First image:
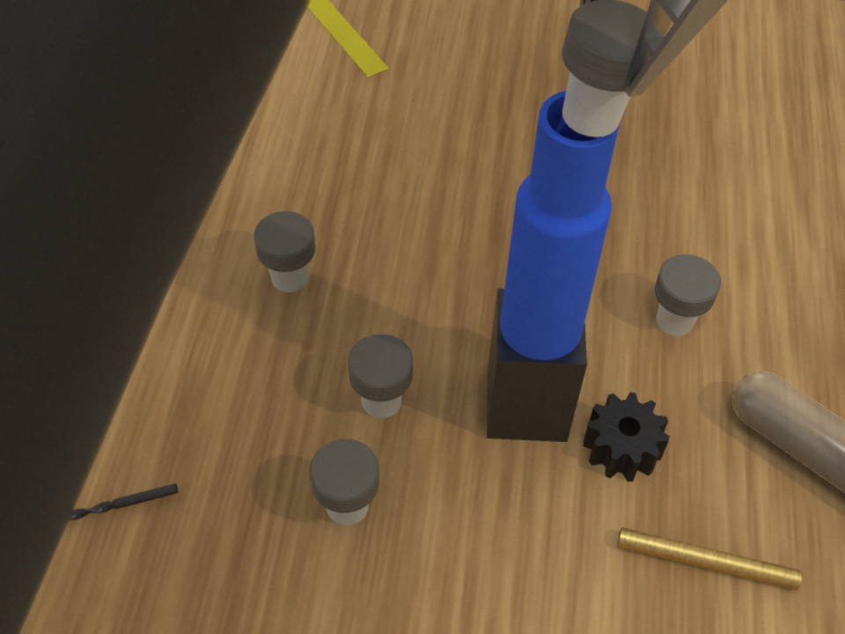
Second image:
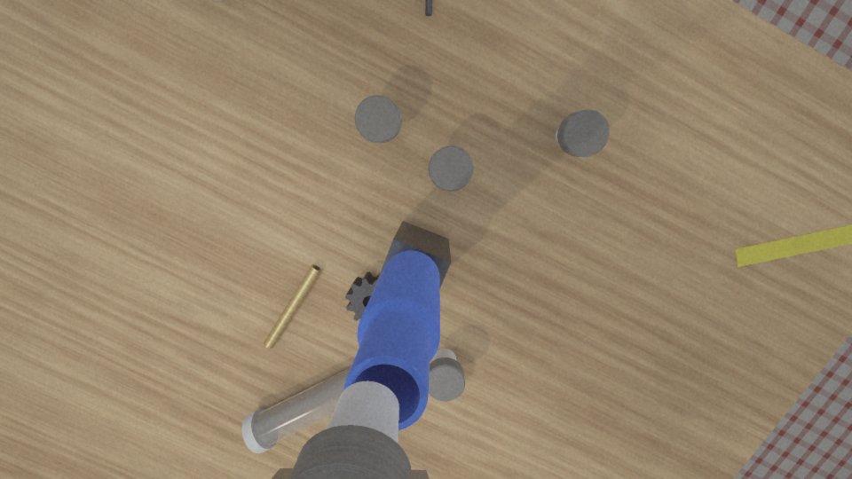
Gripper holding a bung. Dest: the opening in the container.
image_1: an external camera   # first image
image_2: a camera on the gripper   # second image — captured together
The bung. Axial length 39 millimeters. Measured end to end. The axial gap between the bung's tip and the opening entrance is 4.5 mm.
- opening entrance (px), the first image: x=579, y=117
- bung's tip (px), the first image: x=590, y=116
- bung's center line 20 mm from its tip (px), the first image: x=604, y=72
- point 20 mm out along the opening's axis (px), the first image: x=587, y=74
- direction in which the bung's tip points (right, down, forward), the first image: [-0.11, 0.60, 0.79]
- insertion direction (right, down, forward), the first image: [-0.02, 0.58, 0.82]
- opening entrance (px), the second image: x=385, y=395
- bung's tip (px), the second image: x=368, y=406
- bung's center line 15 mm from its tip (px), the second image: x=360, y=442
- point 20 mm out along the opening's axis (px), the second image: x=377, y=435
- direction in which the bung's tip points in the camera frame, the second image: [0.02, -0.31, 0.95]
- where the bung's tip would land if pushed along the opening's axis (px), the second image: x=370, y=398
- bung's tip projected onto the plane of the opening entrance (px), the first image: x=588, y=126

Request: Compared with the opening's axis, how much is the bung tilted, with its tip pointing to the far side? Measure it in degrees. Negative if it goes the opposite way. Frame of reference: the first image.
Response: -3.3

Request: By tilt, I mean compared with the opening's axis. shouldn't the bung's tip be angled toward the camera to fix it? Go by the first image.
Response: no

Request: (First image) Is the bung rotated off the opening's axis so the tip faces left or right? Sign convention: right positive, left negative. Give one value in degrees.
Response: -4.6

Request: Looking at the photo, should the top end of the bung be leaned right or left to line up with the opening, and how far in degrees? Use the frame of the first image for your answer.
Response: Left, 4.6°

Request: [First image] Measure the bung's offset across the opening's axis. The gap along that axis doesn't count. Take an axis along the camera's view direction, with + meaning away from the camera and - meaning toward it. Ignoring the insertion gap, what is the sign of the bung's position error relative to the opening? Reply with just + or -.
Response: -

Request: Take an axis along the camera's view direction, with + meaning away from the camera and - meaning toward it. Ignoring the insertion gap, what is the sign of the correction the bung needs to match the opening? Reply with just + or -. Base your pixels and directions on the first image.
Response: +
